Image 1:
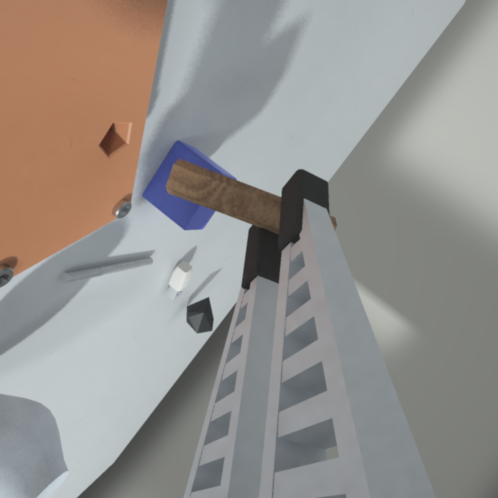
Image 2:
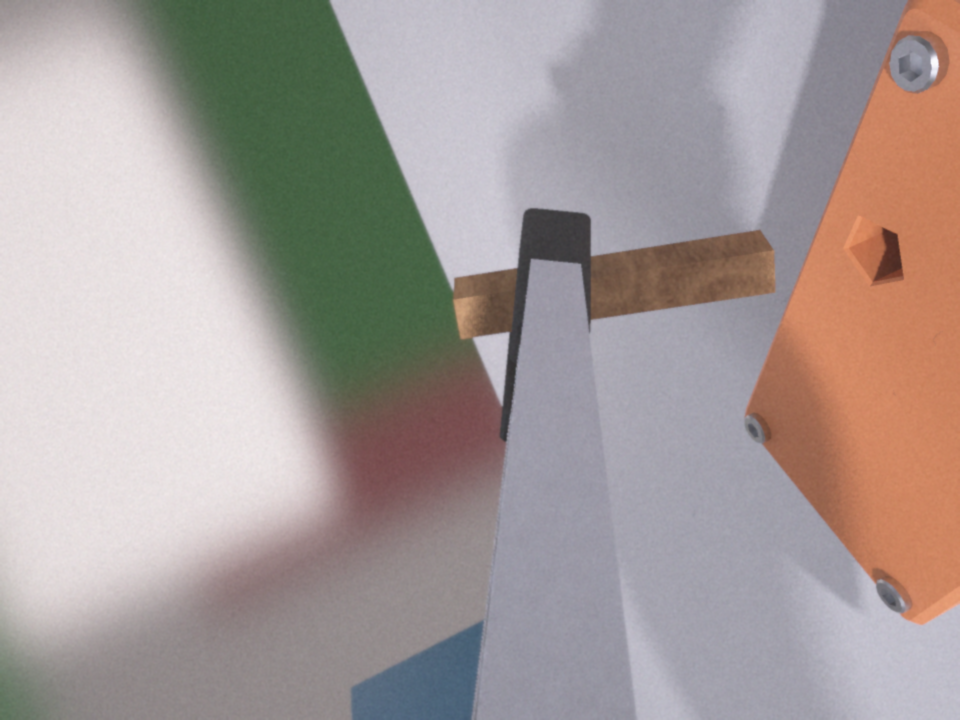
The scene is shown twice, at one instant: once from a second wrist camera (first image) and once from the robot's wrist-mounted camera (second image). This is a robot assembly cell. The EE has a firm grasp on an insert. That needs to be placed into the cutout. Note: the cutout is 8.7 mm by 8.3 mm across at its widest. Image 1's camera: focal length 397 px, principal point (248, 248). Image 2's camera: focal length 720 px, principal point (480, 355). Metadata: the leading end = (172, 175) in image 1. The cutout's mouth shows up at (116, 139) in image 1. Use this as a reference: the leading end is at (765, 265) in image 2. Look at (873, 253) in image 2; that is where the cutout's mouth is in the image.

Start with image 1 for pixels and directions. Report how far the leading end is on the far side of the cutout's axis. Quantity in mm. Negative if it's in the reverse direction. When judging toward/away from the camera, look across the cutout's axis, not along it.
4.1

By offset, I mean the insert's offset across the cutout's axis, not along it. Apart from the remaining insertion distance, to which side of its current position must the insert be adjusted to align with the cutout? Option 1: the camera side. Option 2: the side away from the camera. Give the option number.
1

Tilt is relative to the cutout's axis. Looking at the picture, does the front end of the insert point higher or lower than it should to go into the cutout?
lower

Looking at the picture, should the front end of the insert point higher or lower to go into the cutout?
higher

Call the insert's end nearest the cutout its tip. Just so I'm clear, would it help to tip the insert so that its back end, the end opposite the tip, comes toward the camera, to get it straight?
Yes

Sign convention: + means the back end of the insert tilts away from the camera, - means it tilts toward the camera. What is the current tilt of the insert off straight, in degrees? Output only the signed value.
+13

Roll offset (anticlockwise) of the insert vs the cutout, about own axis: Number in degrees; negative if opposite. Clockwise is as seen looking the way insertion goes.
0

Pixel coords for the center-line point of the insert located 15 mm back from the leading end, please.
(235, 199)

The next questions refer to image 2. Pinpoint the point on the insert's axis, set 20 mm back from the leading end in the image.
(601, 289)

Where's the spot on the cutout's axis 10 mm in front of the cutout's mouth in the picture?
(807, 283)

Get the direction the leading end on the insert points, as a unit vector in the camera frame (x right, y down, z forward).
[0.98, -0.14, -0.10]

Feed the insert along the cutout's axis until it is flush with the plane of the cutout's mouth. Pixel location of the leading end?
(857, 223)

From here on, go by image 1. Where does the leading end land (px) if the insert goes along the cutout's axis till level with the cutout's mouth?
(128, 141)

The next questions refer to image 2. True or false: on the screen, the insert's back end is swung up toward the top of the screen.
True
